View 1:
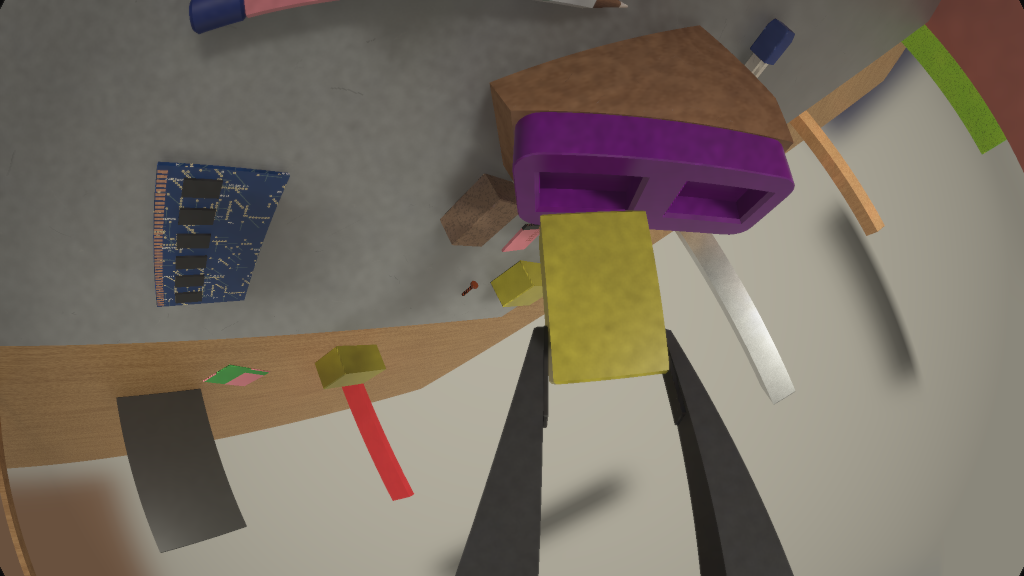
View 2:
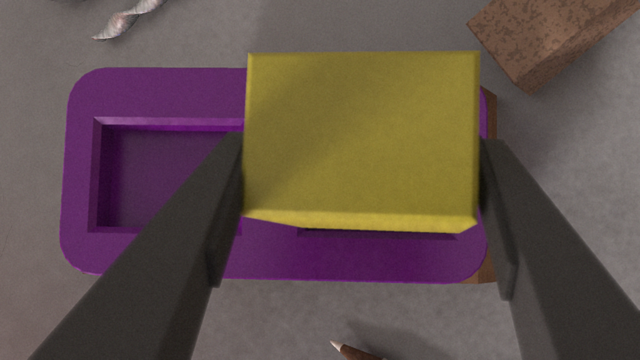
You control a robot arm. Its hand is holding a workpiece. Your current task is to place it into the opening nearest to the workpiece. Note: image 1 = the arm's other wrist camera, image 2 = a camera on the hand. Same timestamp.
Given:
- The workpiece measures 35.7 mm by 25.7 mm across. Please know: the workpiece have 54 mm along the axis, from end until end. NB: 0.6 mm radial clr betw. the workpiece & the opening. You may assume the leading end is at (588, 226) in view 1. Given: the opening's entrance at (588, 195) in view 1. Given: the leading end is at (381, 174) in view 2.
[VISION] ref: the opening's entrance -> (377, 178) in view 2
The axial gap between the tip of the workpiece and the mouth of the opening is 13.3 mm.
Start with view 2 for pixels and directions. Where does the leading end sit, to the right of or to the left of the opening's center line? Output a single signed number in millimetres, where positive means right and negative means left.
0.3
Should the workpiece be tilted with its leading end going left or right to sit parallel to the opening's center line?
left
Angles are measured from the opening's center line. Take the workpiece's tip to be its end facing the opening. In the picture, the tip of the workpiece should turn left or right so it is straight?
left
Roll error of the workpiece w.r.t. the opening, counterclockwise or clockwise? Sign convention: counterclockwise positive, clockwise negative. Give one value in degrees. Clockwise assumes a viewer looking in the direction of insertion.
-1
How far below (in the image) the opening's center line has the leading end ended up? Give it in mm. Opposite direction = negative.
0.4
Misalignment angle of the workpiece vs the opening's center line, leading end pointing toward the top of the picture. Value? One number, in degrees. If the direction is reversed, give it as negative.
-1
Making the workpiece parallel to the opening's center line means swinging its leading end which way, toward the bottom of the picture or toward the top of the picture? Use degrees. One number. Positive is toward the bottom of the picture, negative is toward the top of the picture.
-1
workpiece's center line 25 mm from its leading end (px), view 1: (597, 294)
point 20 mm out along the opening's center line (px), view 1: (589, 244)
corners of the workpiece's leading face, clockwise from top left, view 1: (542, 214), (642, 210), (625, 237), (540, 241)
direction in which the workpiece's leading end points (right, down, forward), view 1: [-0.06, -0.97, 0.25]
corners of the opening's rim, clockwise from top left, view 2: (306, 125), (451, 126), (451, 233), (303, 230)
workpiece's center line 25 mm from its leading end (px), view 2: (372, 159)
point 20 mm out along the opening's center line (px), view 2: (380, 169)
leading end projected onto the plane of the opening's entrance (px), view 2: (379, 180)
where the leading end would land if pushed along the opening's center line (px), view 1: (587, 194)
